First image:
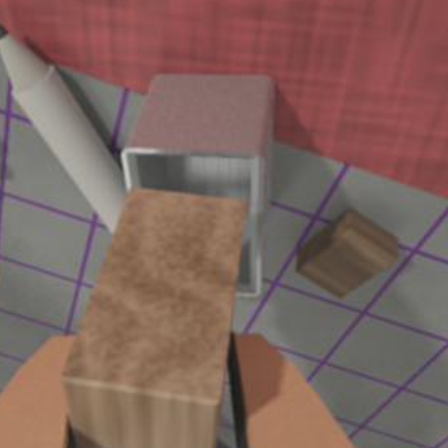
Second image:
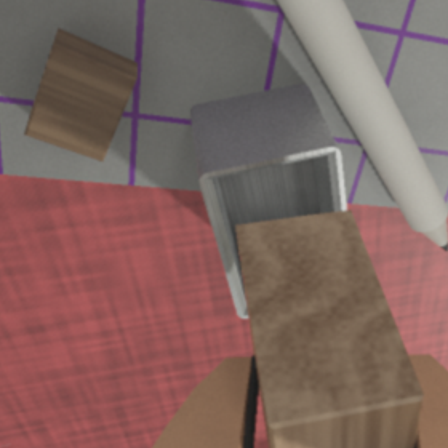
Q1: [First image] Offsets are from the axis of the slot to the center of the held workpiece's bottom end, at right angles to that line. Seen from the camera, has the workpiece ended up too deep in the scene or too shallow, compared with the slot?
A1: Too shallow
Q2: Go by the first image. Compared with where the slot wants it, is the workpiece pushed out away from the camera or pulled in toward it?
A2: Pulled in
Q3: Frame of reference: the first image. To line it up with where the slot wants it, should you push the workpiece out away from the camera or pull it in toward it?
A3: Push out
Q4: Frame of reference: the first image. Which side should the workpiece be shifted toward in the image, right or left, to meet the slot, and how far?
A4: Right, 0.8 mm
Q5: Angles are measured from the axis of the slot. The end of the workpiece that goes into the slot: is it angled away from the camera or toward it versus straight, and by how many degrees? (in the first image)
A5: Away from the camera, 2°
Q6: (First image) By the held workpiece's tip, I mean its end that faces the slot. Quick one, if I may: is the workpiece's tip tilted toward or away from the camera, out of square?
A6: Away
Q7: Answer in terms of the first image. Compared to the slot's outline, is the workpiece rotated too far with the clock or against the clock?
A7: with
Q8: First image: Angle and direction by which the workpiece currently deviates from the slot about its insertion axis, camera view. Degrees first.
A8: 5° clockwise
